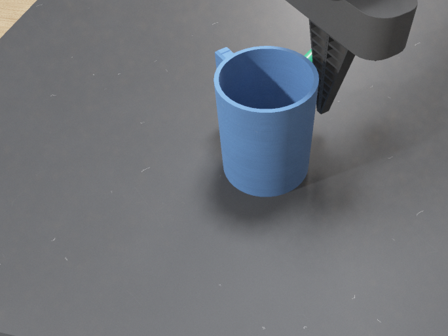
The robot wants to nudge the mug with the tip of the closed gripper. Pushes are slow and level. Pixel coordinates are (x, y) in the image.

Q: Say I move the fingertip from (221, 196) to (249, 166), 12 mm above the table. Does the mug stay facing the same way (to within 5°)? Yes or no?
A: Yes
